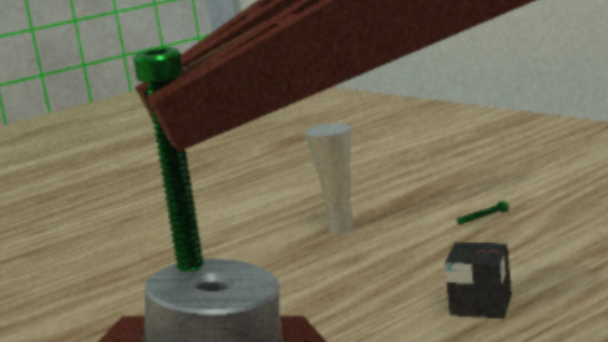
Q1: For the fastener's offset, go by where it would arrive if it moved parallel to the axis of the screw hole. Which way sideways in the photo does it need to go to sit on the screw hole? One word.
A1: right
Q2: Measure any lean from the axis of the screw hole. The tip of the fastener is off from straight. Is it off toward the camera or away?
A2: away
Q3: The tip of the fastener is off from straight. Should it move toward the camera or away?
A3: toward
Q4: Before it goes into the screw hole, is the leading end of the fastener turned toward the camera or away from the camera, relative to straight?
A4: away
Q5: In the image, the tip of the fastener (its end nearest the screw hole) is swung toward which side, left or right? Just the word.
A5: right
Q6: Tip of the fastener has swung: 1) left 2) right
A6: 2
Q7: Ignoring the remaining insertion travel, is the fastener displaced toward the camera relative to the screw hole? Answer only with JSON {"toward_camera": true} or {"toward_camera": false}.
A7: {"toward_camera": false}
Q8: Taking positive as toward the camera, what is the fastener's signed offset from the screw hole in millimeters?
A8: -5 mm
